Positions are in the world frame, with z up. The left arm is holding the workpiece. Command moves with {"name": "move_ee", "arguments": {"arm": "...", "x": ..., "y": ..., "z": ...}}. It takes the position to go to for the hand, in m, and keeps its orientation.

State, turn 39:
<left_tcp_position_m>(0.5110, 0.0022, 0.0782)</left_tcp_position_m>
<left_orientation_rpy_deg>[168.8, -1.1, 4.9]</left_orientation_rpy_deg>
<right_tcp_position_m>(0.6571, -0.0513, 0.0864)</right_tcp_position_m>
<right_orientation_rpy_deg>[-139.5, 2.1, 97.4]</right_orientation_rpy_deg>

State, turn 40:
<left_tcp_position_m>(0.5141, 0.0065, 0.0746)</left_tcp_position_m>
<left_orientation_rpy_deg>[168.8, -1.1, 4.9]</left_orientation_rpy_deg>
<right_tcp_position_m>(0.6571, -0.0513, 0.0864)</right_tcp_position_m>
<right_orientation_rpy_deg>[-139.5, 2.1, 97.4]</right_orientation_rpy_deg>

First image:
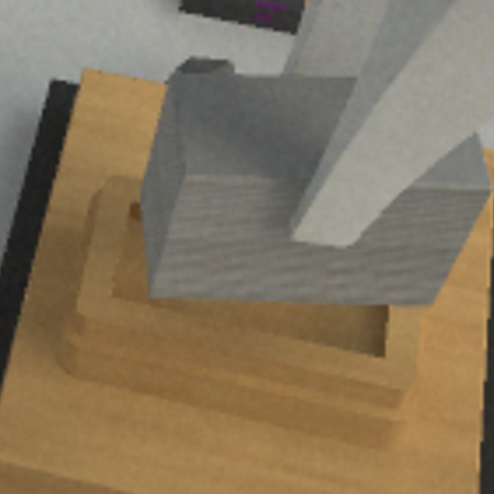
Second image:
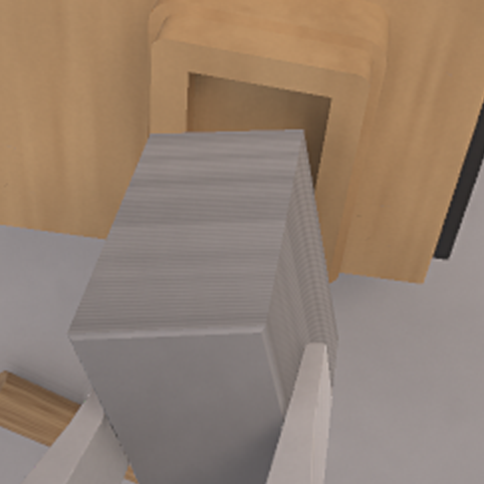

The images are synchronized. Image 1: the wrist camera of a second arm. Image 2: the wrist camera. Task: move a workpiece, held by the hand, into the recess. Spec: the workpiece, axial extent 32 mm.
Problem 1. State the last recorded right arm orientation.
[-139.5, 2.1, 97.4]
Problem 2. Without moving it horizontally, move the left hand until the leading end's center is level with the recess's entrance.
{"name": "move_ee", "arguments": {"arm": "left", "x": 0.5141, "y": 0.0065, "z": 0.0616}}
